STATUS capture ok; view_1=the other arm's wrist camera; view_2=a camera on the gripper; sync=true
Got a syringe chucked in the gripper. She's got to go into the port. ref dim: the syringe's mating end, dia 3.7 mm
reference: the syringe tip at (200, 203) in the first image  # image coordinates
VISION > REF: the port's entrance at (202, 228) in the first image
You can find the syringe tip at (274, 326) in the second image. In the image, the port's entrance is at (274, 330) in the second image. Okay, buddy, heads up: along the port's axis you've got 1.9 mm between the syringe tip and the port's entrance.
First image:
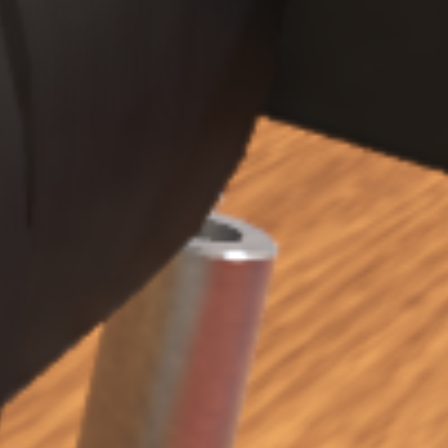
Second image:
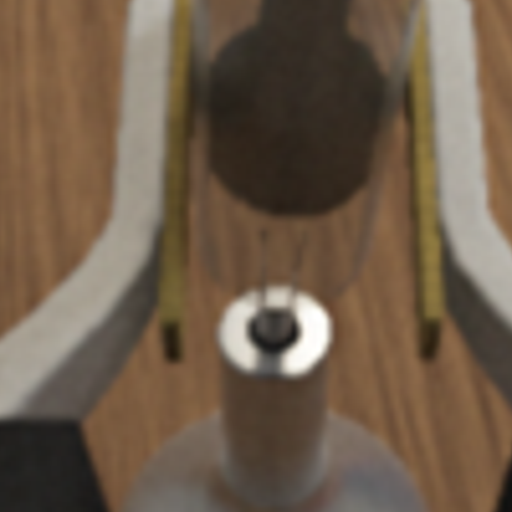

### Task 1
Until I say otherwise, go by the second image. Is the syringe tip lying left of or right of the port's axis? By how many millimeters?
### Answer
0 mm
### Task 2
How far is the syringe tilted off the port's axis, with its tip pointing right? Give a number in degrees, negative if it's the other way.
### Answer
-2
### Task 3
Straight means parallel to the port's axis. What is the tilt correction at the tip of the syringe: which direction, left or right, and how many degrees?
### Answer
Right, 2°
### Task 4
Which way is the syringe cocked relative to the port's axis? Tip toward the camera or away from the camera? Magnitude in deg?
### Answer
away, 18°
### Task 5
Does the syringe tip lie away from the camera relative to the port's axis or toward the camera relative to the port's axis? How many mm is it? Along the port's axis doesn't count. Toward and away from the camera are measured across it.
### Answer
toward, 1 mm
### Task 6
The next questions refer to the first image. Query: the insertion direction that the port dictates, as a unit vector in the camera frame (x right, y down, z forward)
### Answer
[-0.19, 0.96, 0.20]
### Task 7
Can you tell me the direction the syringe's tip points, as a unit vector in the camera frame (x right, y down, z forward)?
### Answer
[-0.06, 0.88, 0.47]
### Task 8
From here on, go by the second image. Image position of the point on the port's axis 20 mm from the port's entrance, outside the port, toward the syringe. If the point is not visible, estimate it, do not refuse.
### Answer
(275, 183)
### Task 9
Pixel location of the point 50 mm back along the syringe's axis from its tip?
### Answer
(300, 60)
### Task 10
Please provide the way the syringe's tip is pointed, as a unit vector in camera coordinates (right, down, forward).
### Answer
[-0.05, 0.61, 0.79]
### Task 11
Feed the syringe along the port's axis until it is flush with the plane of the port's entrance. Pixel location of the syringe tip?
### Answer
(274, 339)
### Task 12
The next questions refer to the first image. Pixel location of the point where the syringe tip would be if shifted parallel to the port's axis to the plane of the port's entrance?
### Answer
(195, 230)
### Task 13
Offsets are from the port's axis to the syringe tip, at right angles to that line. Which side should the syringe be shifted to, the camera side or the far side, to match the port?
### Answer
The far side, 1 mm.
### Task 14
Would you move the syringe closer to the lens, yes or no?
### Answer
No
